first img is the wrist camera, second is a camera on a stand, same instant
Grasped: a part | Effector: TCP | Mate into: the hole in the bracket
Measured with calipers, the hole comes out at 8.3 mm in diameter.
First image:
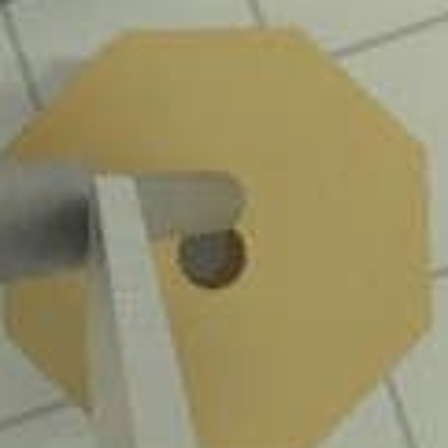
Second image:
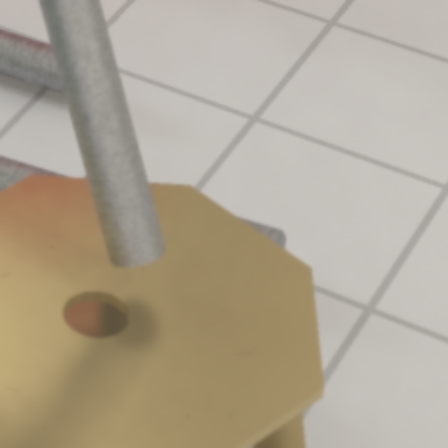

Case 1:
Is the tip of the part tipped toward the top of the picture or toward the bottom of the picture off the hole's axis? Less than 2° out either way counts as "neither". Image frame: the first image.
neither
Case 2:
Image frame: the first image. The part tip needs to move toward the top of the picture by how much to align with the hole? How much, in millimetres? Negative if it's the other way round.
-6.8
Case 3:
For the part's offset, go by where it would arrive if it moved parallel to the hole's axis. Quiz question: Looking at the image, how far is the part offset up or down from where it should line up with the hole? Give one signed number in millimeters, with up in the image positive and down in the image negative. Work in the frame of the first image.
+6.8 mm
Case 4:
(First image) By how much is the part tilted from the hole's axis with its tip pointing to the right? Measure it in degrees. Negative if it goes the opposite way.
26
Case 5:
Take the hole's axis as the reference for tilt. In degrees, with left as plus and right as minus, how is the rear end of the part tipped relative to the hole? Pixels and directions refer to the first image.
+26°
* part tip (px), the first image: (216, 200)
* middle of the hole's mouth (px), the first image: (212, 255)
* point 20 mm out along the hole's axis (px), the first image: (237, 268)
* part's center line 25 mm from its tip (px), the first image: (137, 208)
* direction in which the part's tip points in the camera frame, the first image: [0.46, 0.04, 0.88]
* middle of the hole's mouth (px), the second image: (96, 314)
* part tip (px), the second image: (138, 255)
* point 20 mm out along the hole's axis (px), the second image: (106, 189)
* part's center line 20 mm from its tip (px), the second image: (97, 105)
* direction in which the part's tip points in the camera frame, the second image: [0.27, 0.94, 0.22]
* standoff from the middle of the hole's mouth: 5.8 mm
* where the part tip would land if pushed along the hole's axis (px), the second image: (134, 290)
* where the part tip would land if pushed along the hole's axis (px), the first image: (209, 198)
